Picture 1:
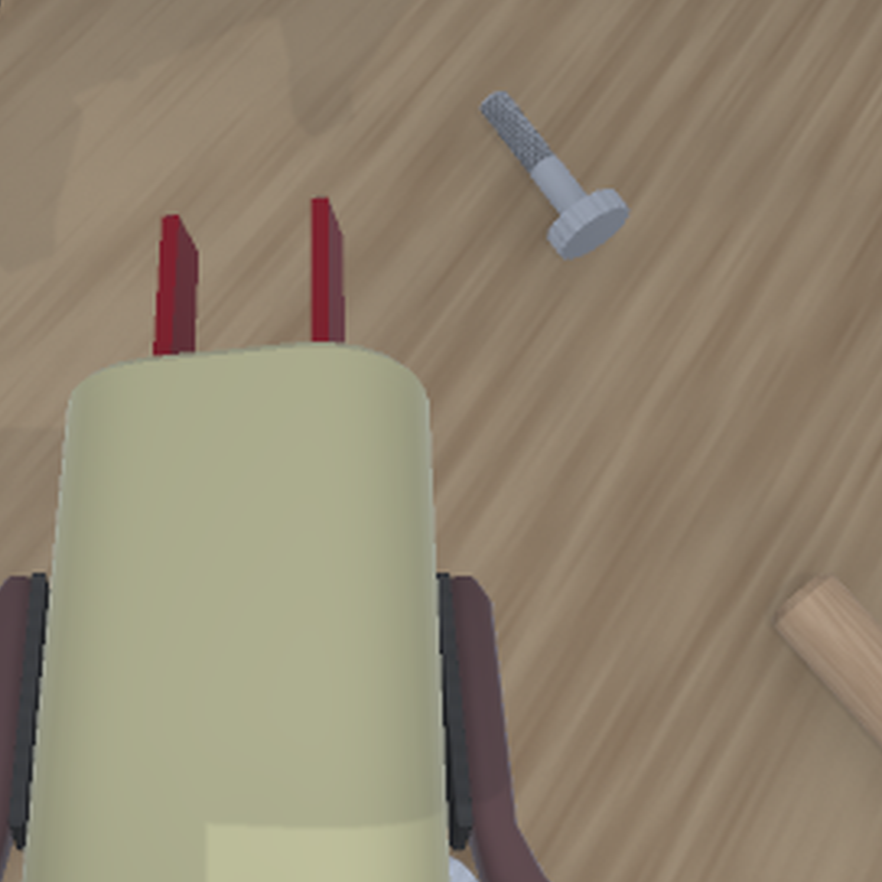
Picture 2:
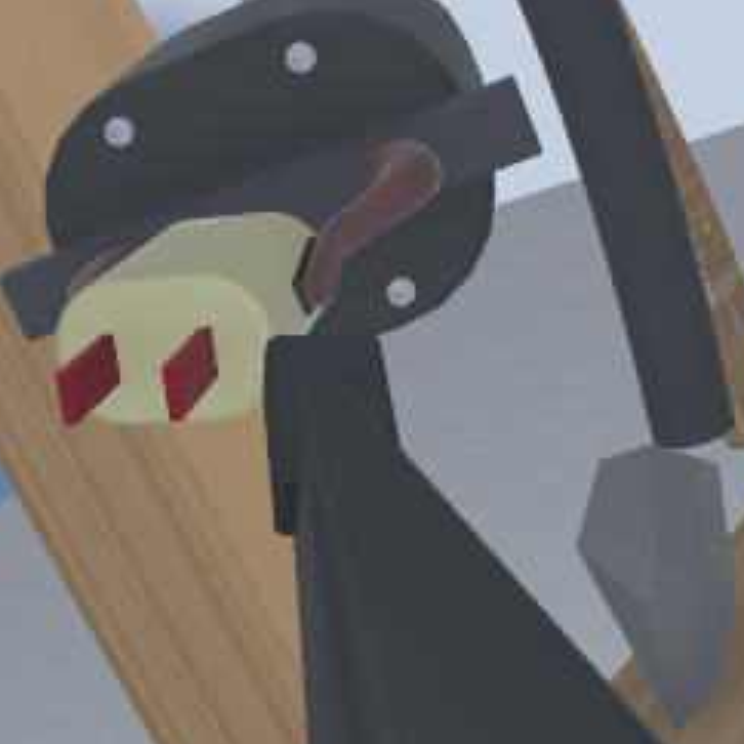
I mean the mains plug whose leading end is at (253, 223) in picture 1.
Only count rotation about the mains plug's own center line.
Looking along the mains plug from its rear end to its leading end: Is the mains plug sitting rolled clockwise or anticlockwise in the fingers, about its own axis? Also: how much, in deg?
anticlockwise, 14°
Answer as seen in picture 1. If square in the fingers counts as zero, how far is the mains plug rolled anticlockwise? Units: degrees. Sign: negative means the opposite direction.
14
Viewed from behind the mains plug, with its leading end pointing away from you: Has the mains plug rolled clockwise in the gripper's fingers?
no
